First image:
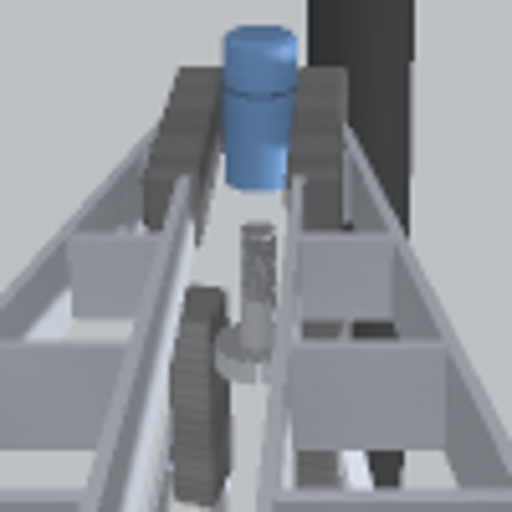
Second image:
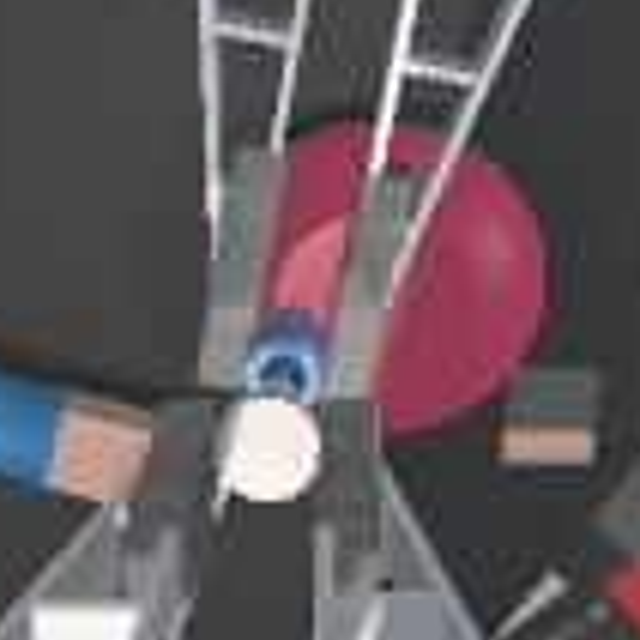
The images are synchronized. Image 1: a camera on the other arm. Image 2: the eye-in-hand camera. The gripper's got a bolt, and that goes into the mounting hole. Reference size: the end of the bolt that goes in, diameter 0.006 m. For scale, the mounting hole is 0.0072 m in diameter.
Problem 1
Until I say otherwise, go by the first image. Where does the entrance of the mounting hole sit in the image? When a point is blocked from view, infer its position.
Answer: (260, 178)
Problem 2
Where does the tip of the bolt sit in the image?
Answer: (257, 228)
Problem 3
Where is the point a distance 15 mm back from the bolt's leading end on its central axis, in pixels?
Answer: (257, 312)
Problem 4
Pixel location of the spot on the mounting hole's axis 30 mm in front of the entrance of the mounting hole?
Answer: (260, 347)
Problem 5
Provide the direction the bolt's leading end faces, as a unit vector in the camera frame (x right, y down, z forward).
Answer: [0.03, -0.96, -0.29]
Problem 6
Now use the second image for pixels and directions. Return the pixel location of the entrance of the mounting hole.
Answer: (282, 378)
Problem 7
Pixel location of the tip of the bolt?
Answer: (277, 395)
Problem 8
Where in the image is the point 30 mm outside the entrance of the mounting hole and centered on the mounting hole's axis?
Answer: (272, 442)
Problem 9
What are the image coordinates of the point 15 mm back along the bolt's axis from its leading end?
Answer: (271, 427)
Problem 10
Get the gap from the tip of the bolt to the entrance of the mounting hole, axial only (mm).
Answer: 9
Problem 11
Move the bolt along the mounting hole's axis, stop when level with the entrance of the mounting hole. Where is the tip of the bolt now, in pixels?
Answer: (279, 378)
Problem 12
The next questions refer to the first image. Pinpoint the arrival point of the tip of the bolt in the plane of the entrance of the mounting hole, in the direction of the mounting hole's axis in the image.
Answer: (257, 178)
